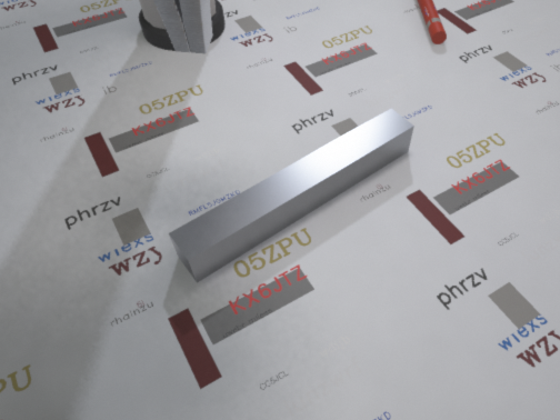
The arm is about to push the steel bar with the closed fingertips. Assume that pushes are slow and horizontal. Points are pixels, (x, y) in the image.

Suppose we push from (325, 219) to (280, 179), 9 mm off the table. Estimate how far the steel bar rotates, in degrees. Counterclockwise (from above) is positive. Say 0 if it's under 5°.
-24
